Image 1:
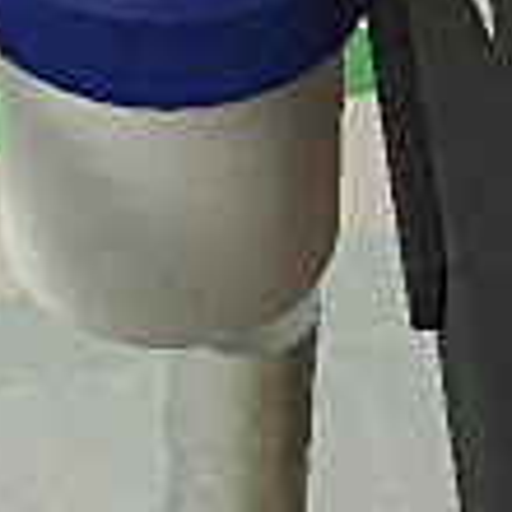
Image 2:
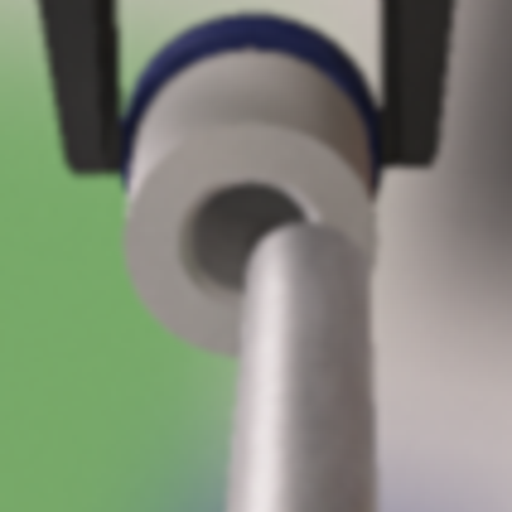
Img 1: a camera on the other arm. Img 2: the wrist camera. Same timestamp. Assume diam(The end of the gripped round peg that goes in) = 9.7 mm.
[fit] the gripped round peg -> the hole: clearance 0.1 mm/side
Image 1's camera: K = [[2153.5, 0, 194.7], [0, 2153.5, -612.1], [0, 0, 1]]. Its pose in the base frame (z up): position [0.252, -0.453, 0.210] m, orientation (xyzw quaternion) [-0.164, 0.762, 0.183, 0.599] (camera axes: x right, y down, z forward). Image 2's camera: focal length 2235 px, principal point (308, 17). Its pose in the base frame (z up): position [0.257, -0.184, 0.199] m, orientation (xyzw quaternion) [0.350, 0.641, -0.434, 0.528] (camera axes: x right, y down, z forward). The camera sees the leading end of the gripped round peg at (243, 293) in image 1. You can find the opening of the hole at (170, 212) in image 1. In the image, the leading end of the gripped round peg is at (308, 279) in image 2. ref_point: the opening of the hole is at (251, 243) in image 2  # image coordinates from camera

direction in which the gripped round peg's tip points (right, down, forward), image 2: [0.01, -0.31, 0.95]
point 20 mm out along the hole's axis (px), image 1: (172, 444)
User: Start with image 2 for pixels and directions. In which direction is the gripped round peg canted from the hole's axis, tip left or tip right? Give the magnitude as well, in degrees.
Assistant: 2 deg right
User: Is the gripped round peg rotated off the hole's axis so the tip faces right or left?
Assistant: right
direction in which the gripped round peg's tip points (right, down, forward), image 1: [0.03, -0.91, -0.41]
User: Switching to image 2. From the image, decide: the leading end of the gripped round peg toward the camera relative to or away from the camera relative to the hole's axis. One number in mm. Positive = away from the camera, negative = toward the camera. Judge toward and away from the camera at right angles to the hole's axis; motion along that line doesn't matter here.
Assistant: +0.2
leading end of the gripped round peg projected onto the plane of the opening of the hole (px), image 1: (244, 209)
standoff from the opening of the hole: 7.0 mm
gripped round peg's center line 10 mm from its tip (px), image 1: (237, 408)
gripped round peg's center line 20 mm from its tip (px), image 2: (305, 399)
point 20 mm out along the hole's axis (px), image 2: (249, 353)
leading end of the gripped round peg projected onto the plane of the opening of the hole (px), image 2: (307, 244)
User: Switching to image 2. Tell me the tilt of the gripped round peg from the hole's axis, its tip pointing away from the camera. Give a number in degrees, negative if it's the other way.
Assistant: 0
